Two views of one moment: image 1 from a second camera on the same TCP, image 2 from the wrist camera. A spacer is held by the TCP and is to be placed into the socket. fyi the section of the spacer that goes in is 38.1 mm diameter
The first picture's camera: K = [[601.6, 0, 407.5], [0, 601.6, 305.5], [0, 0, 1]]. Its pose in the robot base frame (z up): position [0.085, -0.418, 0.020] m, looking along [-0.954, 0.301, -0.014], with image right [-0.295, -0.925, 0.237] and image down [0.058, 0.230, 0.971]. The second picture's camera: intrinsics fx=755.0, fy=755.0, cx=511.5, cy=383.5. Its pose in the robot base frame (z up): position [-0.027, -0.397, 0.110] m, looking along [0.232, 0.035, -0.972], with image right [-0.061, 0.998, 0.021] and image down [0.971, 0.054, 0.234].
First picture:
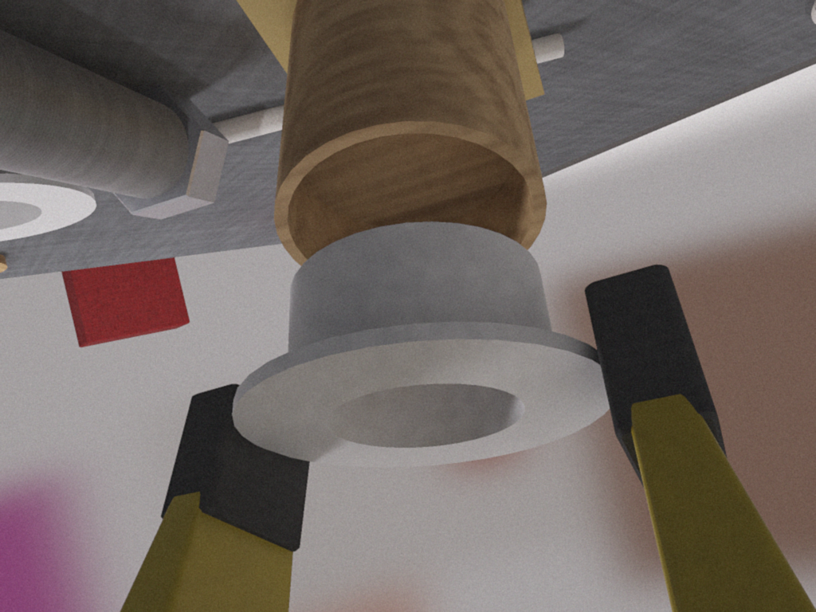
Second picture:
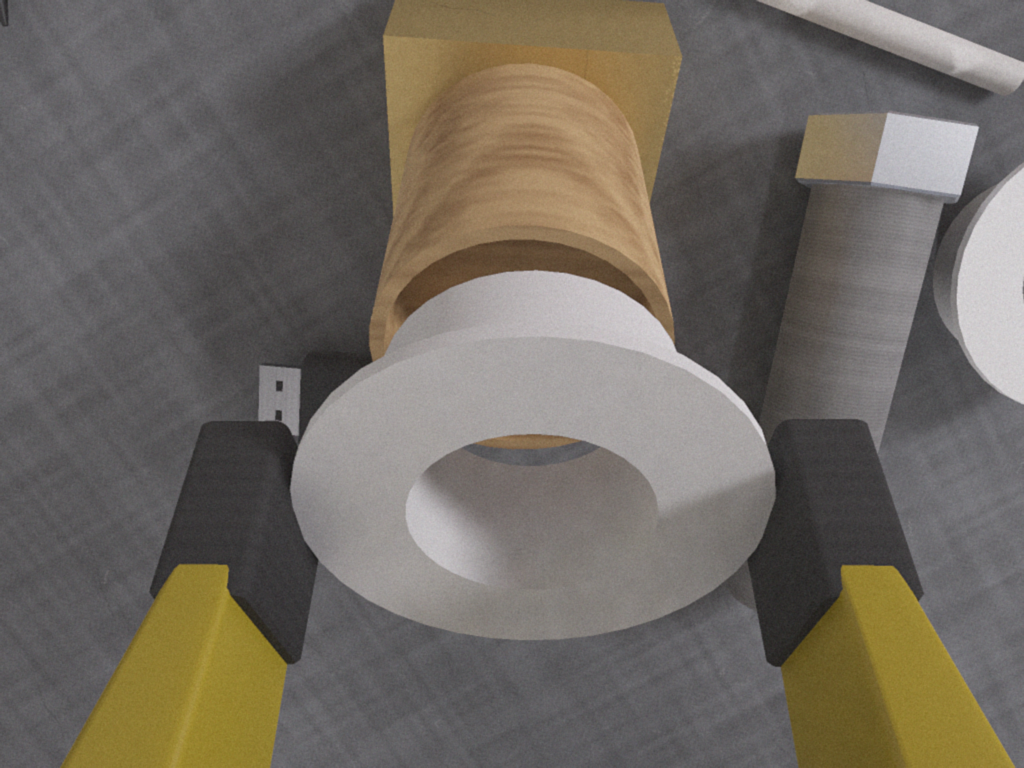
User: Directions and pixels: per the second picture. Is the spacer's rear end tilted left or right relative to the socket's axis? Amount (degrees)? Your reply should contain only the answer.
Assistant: 0°
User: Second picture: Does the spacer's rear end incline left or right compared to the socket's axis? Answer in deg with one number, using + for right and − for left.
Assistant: 0
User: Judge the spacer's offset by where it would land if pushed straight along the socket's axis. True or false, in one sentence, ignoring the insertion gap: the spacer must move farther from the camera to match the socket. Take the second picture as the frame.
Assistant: True, it must move farther from the camera.
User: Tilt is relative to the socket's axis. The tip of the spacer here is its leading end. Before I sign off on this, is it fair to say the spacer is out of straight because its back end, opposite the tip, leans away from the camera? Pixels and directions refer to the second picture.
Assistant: No
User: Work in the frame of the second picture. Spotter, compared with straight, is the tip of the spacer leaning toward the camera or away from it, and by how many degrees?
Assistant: Away from the camera, 3°
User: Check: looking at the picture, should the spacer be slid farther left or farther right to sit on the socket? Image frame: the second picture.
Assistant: Farther left
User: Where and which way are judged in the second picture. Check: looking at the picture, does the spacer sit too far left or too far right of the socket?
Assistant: Too far right
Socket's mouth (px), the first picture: (410, 226)
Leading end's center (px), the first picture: (415, 296)
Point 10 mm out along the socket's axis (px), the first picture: (413, 278)
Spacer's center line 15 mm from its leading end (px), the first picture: (423, 388)
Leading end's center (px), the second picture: (530, 395)
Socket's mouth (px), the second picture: (521, 353)
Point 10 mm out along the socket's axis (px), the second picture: (520, 405)
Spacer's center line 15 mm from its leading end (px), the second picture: (531, 487)
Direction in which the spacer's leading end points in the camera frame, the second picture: [0.01, -0.68, 0.73]
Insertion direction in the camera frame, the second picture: [0.01, -0.72, 0.70]
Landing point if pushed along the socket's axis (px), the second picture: (530, 336)
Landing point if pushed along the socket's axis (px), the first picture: (412, 239)
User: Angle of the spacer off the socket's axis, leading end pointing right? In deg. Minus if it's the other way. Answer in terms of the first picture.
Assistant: -1
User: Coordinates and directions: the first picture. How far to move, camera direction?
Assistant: 3 mm toward the camera.
